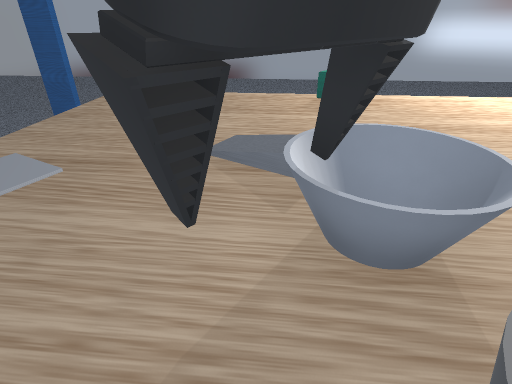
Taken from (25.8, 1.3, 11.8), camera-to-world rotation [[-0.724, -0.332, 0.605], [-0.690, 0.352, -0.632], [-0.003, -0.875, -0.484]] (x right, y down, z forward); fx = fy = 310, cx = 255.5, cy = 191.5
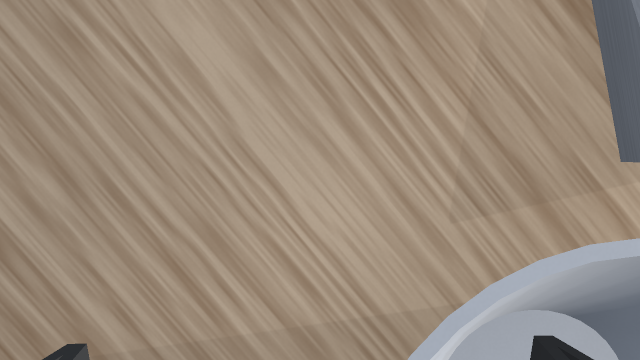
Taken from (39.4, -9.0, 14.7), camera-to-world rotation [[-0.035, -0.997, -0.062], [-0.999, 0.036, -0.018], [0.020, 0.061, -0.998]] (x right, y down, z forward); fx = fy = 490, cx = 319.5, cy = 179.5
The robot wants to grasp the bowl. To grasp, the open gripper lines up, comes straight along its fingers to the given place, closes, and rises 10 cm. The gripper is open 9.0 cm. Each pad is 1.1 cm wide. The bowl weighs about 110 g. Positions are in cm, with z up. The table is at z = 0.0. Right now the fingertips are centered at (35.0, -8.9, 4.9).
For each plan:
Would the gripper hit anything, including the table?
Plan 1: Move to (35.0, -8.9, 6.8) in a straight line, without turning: No.
